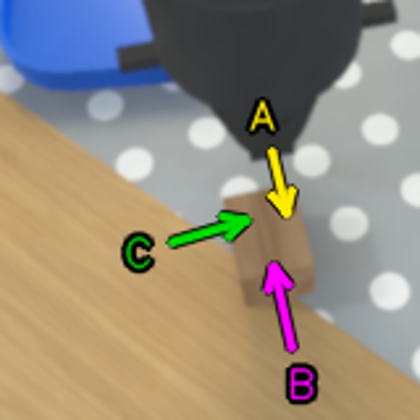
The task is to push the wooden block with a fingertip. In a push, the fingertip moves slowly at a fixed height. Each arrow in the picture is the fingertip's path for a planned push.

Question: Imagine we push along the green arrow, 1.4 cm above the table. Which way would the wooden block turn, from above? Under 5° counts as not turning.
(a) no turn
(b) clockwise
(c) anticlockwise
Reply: b
